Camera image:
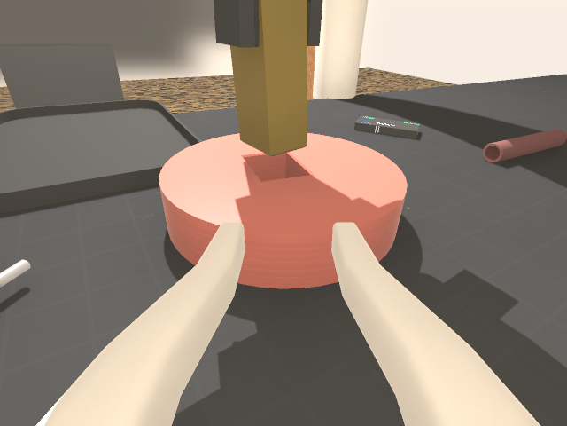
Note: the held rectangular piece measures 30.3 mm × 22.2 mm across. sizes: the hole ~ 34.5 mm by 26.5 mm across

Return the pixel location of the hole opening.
(275, 164)

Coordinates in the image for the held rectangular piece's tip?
(272, 144)

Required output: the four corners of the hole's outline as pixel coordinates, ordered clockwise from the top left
(242, 155), (286, 151), (311, 174), (262, 181)

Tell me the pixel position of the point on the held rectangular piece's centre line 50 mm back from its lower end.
(266, 36)

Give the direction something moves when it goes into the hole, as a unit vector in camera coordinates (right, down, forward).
[-0.03, 0.86, 0.51]

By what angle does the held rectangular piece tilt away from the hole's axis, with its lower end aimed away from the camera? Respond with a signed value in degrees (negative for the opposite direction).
0

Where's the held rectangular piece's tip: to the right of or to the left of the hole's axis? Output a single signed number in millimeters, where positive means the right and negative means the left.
-2

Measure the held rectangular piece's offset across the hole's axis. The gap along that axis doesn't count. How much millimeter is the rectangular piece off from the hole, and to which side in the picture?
2 mm to the left

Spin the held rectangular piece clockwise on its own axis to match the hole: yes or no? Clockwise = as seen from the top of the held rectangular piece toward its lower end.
yes

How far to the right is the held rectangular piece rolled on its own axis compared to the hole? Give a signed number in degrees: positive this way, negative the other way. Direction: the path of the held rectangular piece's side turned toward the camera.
+13

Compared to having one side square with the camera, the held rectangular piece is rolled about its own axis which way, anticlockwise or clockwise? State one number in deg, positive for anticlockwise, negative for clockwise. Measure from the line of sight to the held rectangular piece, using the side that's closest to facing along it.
+32

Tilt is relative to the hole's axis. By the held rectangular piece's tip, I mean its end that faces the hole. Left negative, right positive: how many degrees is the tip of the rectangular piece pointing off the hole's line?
4°
